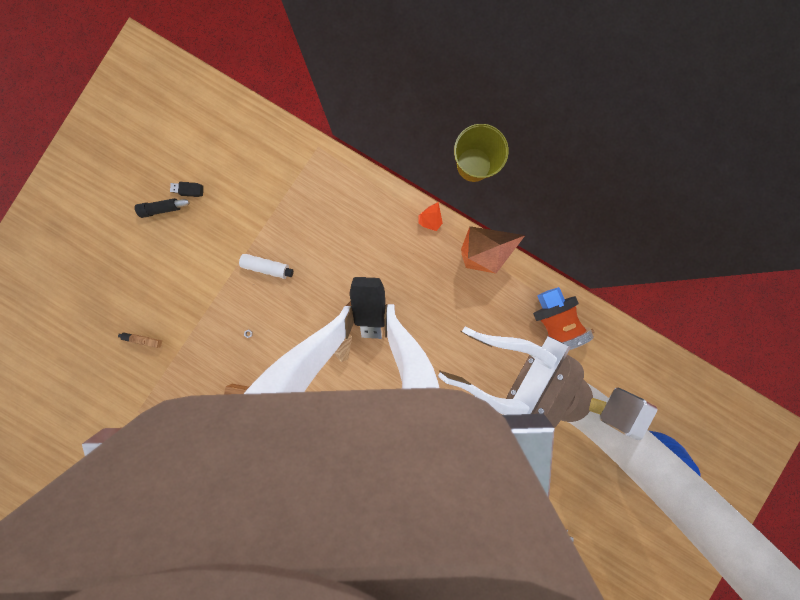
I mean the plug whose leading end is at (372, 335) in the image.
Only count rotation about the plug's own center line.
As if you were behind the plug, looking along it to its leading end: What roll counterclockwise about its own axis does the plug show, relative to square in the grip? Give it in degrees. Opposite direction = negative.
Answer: -8
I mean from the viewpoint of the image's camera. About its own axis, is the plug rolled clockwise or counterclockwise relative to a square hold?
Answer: clockwise
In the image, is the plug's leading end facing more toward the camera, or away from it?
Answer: away
